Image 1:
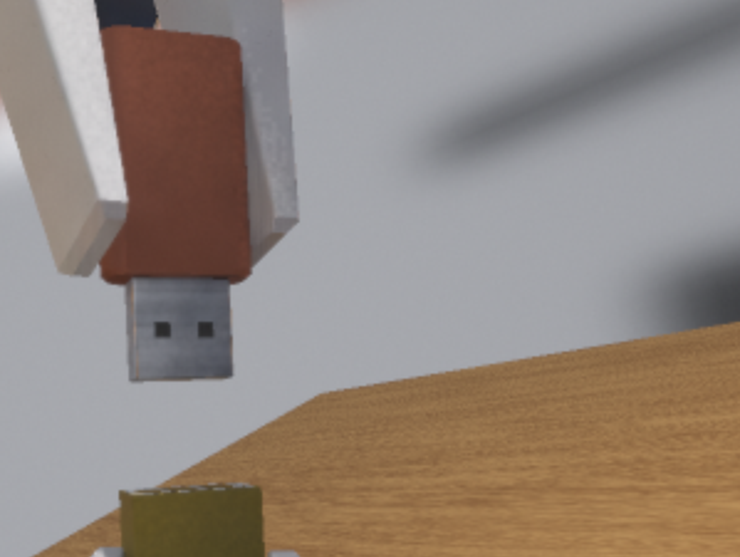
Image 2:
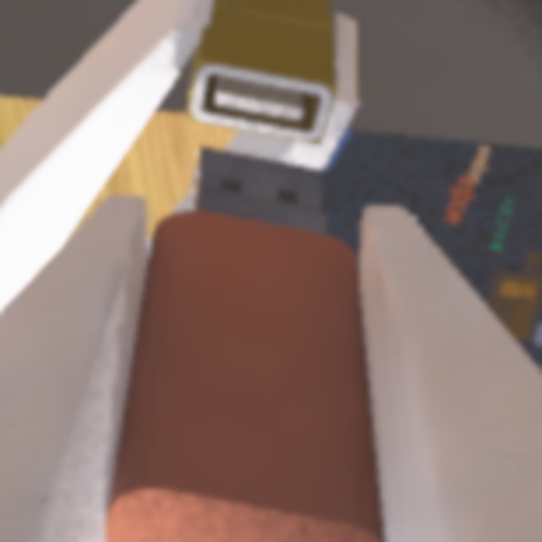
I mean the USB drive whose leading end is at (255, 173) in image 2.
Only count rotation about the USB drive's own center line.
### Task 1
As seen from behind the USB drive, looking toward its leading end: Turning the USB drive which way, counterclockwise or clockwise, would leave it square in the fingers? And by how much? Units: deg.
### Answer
10.3° counterclockwise
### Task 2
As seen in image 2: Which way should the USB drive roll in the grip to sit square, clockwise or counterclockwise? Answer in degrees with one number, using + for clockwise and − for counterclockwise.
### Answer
-10.3
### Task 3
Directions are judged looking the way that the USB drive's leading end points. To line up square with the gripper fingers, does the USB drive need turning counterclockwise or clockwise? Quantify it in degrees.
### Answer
10.3° counterclockwise
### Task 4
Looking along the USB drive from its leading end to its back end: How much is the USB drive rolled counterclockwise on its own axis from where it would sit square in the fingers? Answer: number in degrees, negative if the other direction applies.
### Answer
+10.3
